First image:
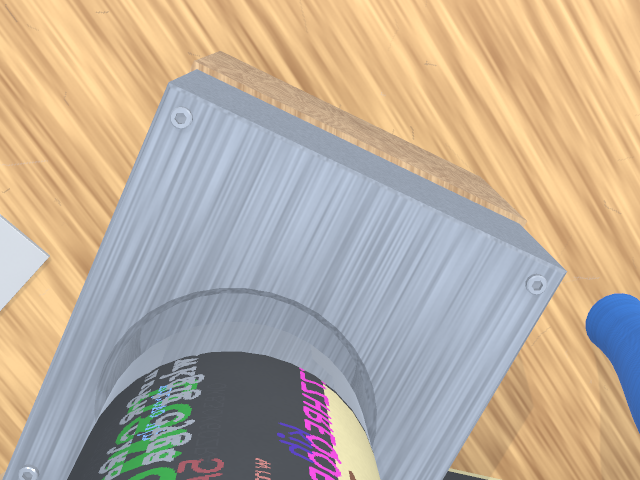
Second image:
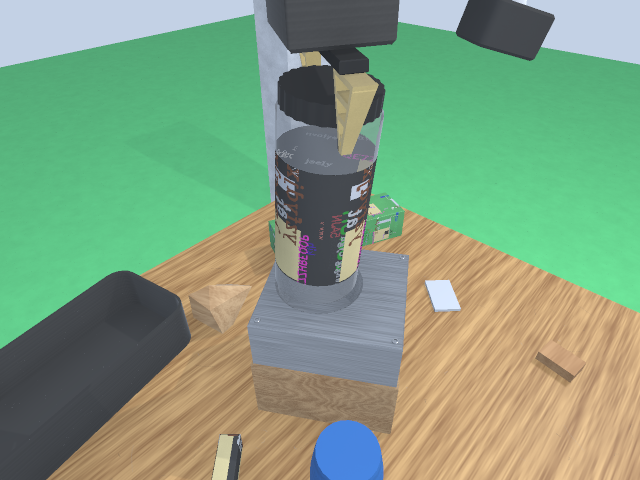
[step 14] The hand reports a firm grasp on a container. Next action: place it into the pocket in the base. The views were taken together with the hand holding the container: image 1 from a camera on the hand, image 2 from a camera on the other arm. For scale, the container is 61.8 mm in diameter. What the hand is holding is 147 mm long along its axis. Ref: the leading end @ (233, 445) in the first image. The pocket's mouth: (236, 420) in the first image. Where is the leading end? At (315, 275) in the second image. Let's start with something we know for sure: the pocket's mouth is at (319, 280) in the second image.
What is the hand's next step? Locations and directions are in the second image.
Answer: Swing the container's back end 4 degrees to the left and 2 degrees further from the camera, pivoting on its leading end. Move the container 2.5 mm to the right. Then push it straight in.
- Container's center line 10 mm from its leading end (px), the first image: (231, 466)
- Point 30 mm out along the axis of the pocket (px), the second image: (318, 250)
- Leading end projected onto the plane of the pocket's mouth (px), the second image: (315, 281)
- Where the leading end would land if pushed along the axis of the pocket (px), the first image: (236, 430)

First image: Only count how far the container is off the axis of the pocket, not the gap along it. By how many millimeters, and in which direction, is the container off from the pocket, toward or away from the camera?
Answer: 2.6 mm away from the camera

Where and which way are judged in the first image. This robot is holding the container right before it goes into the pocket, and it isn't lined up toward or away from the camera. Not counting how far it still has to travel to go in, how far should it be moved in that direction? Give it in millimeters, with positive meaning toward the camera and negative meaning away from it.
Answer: +2.6 mm
